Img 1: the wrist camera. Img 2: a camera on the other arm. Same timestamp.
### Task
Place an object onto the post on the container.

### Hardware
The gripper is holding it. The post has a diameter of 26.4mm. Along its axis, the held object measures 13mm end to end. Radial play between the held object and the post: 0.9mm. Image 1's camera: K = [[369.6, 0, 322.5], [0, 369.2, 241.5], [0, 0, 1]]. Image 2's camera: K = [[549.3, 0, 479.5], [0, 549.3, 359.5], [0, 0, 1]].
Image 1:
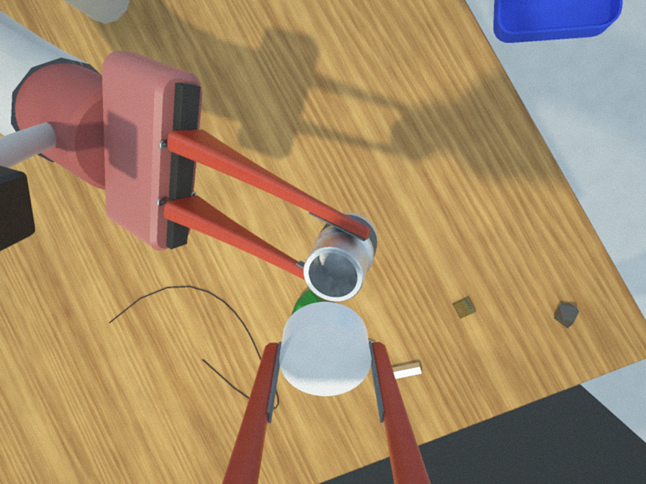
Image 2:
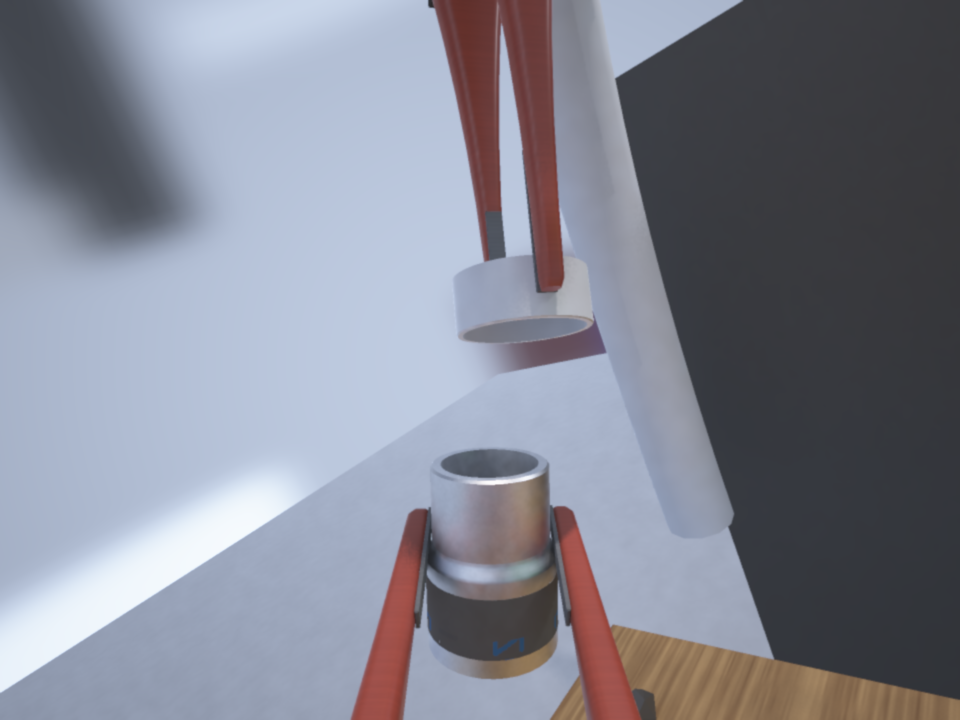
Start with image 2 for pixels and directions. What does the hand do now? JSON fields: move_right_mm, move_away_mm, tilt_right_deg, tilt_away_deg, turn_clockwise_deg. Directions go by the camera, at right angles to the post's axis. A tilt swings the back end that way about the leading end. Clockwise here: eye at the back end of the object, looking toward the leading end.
{"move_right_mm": -8.3, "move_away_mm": -6.4, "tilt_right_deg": 4, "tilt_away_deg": -13, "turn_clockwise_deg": 0}
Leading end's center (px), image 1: (325, 337)
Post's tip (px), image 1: (332, 275)
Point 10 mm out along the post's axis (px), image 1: (327, 287)
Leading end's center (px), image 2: (524, 331)
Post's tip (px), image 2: (489, 462)
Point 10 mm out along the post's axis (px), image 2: (488, 417)
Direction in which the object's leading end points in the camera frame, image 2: [0.09, 0.99, -0.13]
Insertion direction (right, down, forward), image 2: [0.02, 0.99, 0.11]
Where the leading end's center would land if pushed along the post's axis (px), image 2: (526, 454)
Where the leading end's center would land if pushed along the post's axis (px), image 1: (340, 296)
